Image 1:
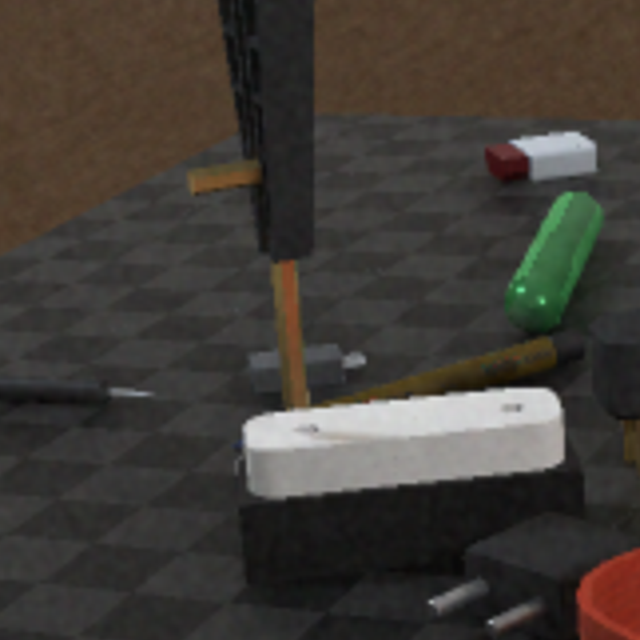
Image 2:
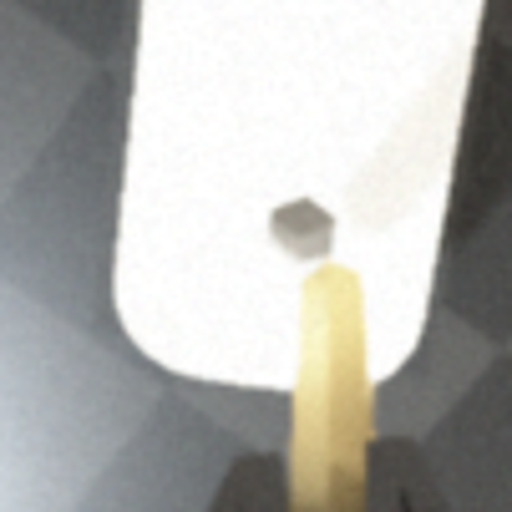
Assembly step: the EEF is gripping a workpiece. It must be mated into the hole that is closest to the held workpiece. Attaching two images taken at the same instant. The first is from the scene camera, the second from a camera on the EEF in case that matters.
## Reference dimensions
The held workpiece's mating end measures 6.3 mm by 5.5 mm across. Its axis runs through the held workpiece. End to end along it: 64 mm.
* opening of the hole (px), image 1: (306, 429)
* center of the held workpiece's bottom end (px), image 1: (296, 407)
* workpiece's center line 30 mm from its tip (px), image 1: (286, 290)
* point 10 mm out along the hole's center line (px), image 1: (303, 391)
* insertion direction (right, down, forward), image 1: [0.07, 0.97, 0.25]
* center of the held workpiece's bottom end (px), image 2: (333, 290)
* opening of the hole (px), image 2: (301, 231)
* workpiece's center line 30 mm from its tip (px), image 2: (334, 456)
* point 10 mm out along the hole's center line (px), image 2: (297, 275)
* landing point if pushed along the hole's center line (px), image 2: (334, 258)
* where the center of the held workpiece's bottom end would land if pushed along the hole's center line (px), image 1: (298, 434)
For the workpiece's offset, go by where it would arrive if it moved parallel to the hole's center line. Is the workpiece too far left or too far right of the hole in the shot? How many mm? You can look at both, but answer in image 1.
Left, 2.0 mm
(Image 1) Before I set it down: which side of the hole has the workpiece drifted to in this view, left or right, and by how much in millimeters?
Left, 2.0 millimeters
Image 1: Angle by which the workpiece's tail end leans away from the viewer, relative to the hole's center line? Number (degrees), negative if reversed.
-1
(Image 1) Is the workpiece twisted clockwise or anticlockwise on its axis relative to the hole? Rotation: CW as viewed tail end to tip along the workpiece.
anticlockwise
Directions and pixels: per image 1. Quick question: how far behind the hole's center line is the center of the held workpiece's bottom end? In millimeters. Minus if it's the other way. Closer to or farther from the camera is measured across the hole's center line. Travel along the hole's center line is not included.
-3.3
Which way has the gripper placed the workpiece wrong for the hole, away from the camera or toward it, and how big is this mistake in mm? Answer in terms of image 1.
Toward the camera, 3.3 mm.
